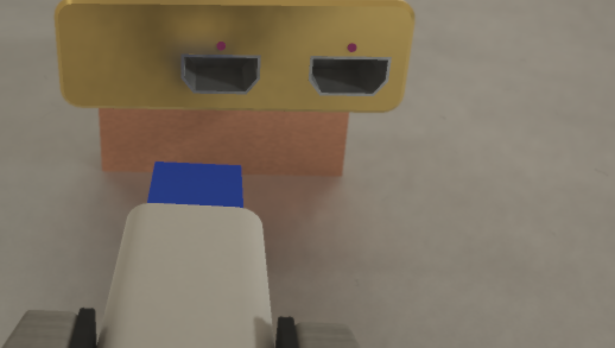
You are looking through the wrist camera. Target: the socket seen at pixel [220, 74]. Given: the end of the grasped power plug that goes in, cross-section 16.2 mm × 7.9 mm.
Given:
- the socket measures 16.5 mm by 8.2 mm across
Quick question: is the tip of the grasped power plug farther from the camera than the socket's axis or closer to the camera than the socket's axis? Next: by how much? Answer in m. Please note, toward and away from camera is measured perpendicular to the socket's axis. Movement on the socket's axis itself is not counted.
Farther, 0.0110 m

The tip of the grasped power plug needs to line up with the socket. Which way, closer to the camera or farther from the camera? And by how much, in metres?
Closer, 0.0110 m

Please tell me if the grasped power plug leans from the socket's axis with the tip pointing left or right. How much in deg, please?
Right, 1°

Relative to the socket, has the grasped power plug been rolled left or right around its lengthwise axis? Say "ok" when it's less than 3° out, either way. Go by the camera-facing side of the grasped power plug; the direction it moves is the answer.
ok

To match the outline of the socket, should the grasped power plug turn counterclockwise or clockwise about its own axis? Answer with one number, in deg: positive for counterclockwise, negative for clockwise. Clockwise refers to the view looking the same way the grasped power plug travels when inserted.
1
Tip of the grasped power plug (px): (197, 180)
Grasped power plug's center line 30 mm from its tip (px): (189, 302)
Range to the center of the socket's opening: 13.1 cm
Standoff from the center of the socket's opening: 0.0265 m
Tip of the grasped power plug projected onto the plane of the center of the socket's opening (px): (199, 118)
